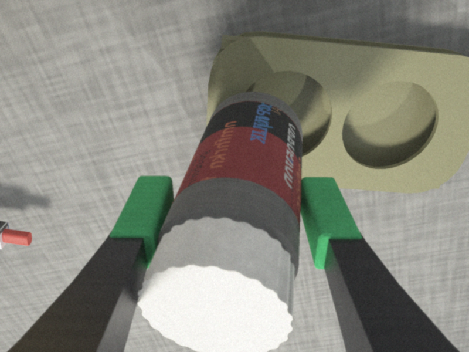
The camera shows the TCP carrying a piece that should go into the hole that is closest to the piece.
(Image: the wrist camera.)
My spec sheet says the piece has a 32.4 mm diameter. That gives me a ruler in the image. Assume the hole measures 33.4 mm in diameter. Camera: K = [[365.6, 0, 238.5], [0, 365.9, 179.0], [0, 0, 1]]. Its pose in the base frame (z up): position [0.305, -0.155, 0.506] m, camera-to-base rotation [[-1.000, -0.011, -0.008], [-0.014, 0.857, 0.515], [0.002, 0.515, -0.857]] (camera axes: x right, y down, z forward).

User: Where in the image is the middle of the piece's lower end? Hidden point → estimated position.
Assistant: (255, 132)
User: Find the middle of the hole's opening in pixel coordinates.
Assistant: (283, 119)
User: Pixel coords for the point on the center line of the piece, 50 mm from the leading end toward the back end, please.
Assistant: (231, 238)
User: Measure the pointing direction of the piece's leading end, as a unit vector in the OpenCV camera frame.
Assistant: [0.15, -0.61, 0.78]
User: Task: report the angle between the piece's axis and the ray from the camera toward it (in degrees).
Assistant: 31°
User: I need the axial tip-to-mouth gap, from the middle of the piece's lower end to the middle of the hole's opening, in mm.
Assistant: 3 mm
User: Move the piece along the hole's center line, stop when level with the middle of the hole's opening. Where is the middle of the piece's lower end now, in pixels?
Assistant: (255, 129)
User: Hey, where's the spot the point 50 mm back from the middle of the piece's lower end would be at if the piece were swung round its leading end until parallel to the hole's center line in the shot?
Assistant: (264, 220)
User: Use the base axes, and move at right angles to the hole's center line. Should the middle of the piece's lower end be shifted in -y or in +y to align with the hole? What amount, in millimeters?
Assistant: -y, 4 mm
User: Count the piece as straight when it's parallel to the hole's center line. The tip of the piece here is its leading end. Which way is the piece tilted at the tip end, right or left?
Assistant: Right
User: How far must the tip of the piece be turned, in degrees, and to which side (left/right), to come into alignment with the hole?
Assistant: 10 degrees, left
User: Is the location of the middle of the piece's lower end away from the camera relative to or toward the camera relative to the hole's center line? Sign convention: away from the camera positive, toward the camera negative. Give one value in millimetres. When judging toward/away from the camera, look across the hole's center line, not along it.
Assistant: +2
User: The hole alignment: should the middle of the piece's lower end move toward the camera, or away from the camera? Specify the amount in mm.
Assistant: toward, 2 mm
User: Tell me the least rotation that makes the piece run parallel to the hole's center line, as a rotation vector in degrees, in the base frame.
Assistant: [7, -9, 0]
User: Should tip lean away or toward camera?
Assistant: away
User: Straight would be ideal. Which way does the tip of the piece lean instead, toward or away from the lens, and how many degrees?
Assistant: Toward the lens, 5°
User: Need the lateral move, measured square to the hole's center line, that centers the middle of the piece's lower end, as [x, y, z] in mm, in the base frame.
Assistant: [-9.9, -4.1, 0.0]
